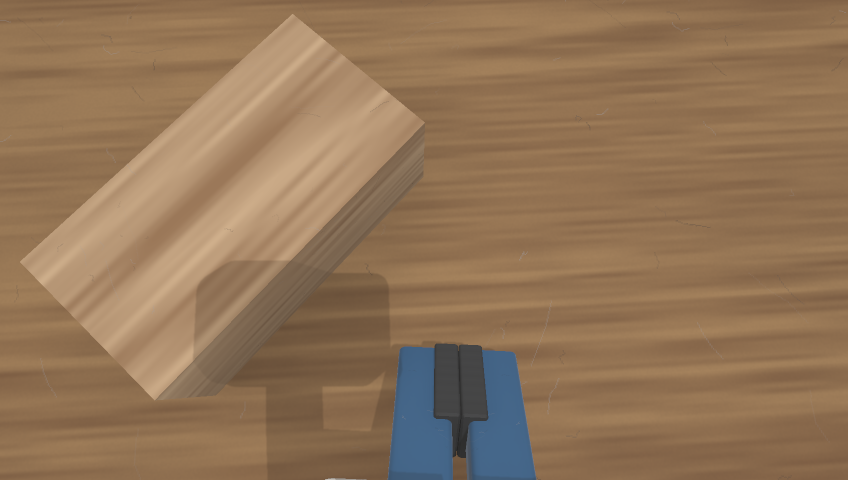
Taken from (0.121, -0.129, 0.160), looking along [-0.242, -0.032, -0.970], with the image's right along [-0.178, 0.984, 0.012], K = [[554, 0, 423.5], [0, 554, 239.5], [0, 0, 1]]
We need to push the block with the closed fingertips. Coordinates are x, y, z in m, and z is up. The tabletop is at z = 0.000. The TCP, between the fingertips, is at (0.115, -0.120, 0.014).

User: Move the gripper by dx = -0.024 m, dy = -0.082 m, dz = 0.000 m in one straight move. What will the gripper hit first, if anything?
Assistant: The block
